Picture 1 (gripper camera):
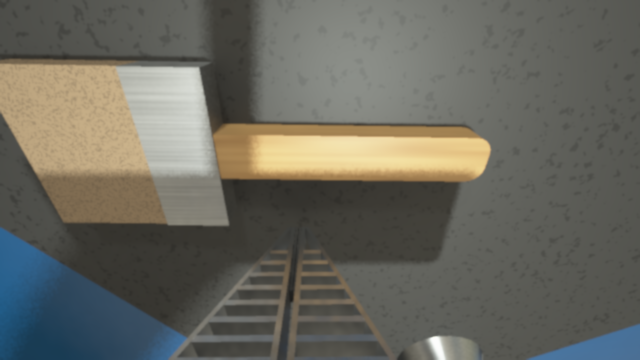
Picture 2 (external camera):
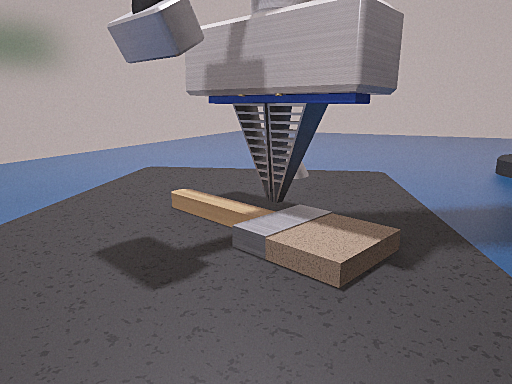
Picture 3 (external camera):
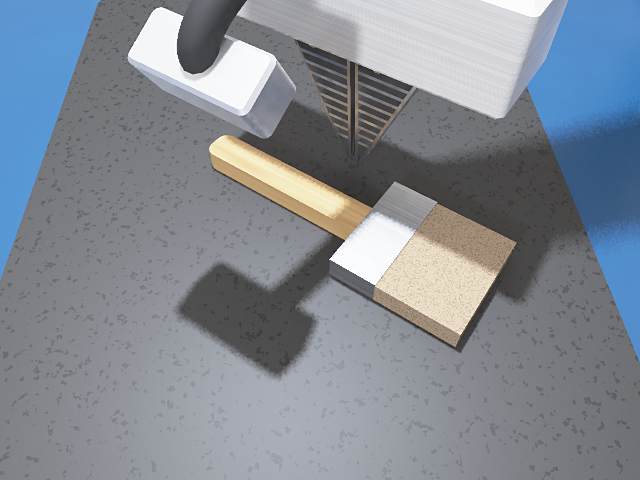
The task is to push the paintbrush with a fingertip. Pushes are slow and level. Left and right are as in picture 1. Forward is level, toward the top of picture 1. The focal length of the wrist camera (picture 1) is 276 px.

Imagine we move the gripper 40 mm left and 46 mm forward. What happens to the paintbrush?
It slides along with almost no turn.
